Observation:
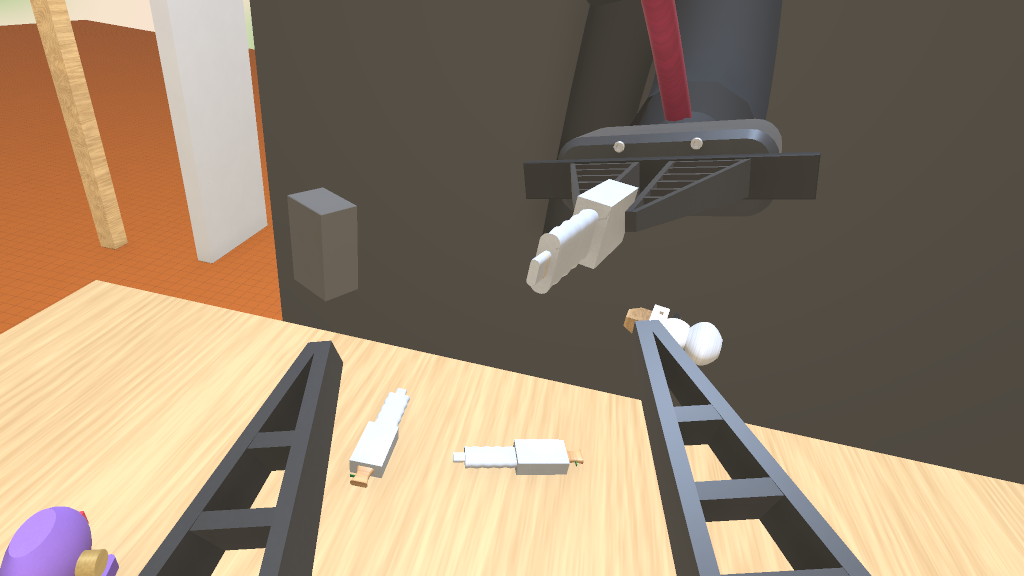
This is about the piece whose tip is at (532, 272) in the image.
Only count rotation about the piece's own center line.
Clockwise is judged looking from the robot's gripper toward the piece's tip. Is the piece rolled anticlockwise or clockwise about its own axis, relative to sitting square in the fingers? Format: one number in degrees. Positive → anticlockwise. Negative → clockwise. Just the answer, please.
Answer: 17
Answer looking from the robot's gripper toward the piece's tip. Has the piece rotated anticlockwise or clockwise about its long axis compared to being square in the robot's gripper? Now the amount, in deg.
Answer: anticlockwise, 17 degrees
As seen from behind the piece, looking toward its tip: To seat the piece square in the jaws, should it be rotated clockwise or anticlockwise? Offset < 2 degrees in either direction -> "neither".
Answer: clockwise
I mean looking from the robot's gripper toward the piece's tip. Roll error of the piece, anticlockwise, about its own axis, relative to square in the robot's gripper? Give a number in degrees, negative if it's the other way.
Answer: 17
